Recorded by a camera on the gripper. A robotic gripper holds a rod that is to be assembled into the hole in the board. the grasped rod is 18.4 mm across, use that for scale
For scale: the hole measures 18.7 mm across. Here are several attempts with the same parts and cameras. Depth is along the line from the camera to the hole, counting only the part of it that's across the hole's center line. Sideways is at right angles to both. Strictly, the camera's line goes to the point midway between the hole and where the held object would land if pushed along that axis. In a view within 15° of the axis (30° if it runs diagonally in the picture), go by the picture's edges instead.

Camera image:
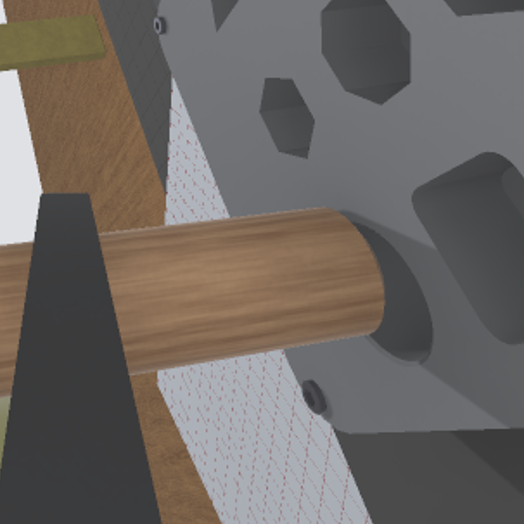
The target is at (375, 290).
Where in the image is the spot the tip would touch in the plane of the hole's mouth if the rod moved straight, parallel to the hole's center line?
(353, 265)

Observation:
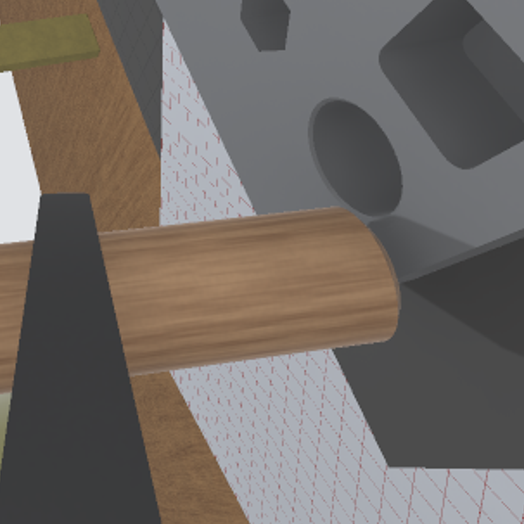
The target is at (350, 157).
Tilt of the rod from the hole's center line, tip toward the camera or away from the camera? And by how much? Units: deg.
6° toward
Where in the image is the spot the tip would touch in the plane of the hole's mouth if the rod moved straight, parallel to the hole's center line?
(385, 263)

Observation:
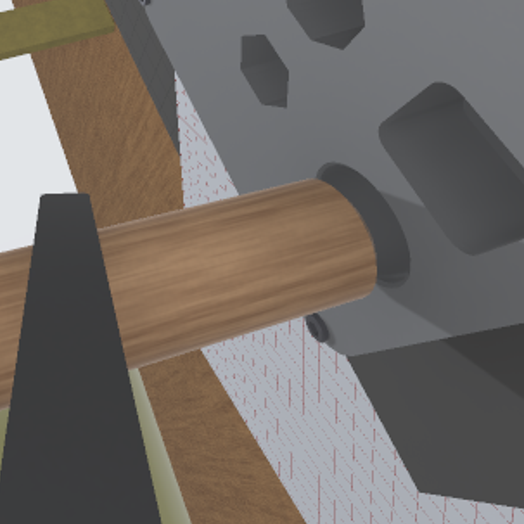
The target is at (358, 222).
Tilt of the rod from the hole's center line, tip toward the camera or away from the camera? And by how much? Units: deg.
4° away
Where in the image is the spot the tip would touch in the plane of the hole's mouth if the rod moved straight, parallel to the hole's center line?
(353, 228)
